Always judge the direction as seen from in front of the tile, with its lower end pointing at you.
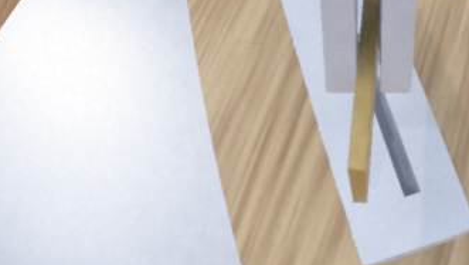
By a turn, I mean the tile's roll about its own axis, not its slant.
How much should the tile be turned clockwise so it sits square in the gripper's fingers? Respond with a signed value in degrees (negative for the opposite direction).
4
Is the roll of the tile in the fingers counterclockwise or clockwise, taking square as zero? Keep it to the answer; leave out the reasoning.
Counterclockwise
